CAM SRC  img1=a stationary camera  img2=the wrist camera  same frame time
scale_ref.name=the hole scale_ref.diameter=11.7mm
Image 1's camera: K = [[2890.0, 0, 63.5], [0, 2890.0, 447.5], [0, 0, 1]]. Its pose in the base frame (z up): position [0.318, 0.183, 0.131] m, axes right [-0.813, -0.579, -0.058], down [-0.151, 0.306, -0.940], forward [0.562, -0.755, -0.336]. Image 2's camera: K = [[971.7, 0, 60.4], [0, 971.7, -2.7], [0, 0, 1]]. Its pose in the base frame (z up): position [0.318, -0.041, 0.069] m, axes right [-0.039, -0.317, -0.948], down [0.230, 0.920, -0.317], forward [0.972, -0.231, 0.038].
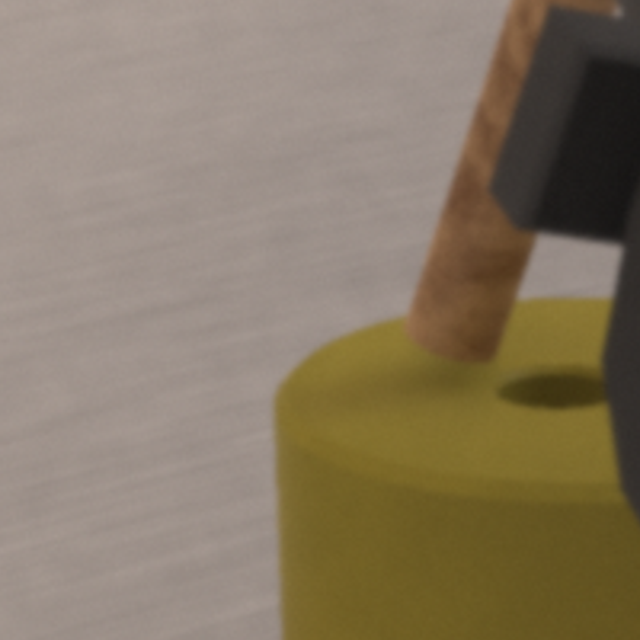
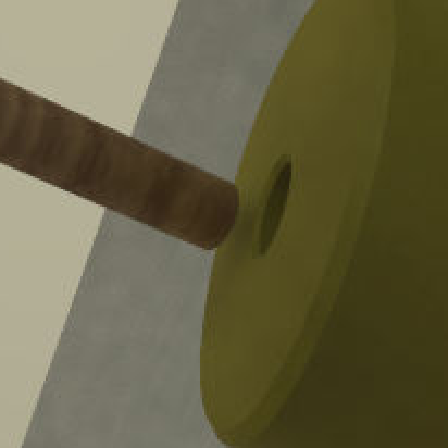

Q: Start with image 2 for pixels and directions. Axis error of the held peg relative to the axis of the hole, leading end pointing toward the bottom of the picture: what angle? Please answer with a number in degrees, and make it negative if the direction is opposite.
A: 5
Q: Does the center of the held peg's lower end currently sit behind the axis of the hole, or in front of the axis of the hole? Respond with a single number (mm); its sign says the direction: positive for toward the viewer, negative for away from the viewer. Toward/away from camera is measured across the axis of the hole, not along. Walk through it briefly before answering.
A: Image 2: leading end at (217, 215), hole at (271, 206)
Image 1: leading end at (450, 339), hole at (558, 386)
Let g be the gap along the axis, d the offset away from image 2's camera, and s the offset downward in image 2
s ≈ 3.2 mm
In image 2 it looks 6.1 mm out along the axis: 0.97 g + 0.23 d = 6.1
In image 1 it looks -10.2 mm across the axis (right is positive): -0.85 d - 0.52 s = -10.2
Solving: g = 3.9 mm, d = 10.0 mm
So: -10.0
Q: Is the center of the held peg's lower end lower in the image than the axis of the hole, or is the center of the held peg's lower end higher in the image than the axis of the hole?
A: Lower
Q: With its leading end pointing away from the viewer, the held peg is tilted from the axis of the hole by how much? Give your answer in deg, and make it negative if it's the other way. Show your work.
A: If it were straight, the held peg would be seen about 80° from end-on
It's seen about 61° from end-on
Its tail end leans 80 - 61 = 19° toward the viewer, so its leading end points away from the viewer
So: 19
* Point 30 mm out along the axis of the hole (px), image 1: (558, 75)
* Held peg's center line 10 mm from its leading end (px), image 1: (481, 246)
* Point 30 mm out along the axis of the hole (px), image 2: (33, 125)
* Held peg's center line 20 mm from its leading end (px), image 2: (84, 157)
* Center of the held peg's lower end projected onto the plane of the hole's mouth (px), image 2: (246, 225)
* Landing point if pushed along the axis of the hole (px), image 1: (451, 378)
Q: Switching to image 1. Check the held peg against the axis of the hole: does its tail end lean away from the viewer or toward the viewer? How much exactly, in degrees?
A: 6 degrees toward
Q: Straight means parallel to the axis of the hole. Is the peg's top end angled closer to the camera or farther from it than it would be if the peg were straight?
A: It's angled closer to the camera.
